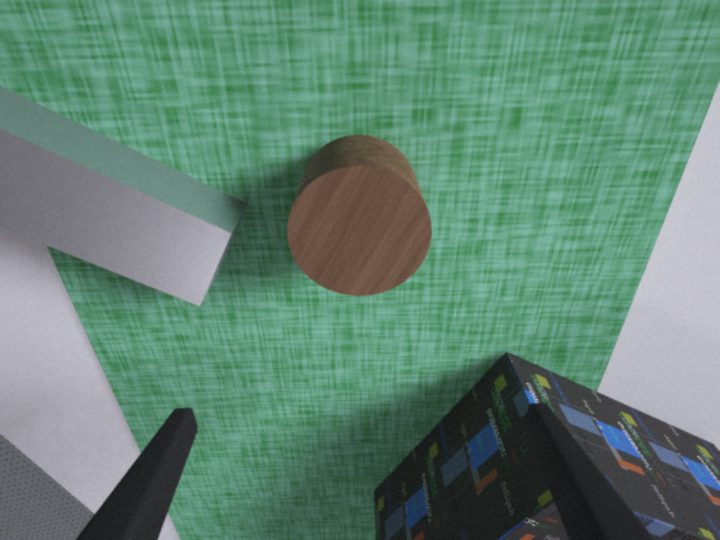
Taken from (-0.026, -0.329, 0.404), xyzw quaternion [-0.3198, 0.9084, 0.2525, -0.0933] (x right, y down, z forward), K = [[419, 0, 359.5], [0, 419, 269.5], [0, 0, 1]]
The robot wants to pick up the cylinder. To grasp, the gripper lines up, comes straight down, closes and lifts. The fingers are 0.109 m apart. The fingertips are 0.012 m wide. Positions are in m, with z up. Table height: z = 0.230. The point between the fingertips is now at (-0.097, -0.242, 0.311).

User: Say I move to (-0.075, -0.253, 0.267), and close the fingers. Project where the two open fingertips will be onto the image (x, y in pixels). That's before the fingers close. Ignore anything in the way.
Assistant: (193, 284) and (473, 281)

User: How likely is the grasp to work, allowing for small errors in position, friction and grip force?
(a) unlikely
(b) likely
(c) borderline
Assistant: a

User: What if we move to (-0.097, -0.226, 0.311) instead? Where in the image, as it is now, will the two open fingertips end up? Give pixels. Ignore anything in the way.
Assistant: (173, 442) and (490, 437)

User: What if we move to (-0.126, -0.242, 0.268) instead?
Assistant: (287, 365) and (535, 362)

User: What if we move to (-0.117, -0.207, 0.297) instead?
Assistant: (209, 454) and (477, 450)

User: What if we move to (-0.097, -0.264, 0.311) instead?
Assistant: (229, 379) and (583, 375)

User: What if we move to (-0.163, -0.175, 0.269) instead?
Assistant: (274, 472) and (480, 469)

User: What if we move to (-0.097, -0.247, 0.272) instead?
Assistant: (233, 330) and (503, 326)

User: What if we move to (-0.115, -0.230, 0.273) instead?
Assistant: (247, 378) and (500, 375)

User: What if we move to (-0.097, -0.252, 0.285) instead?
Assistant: (230, 346) and (524, 342)
